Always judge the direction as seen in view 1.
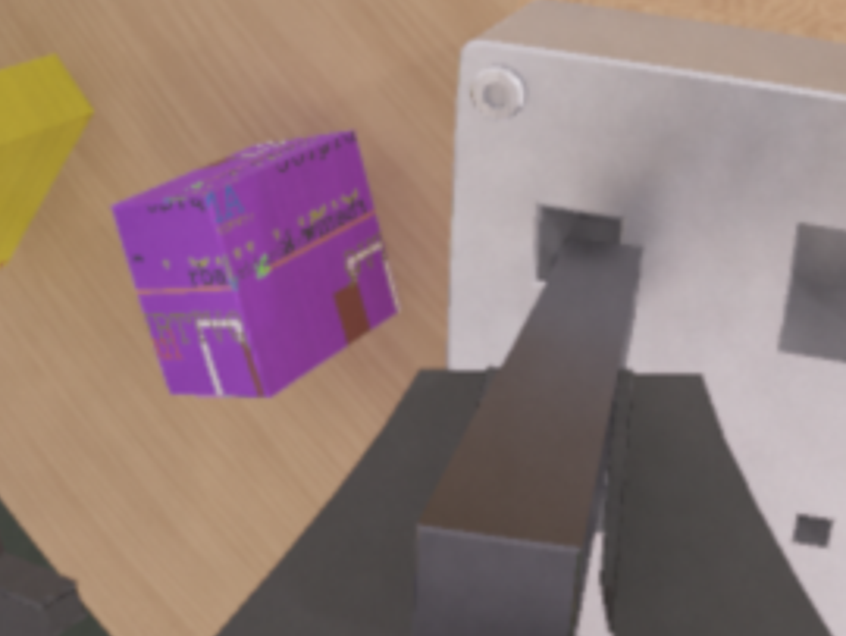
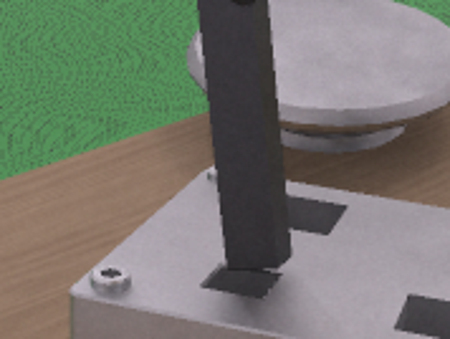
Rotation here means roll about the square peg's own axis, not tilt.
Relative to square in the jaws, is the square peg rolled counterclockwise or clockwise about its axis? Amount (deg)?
7.3 degrees clockwise

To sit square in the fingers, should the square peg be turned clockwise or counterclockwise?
counterclockwise
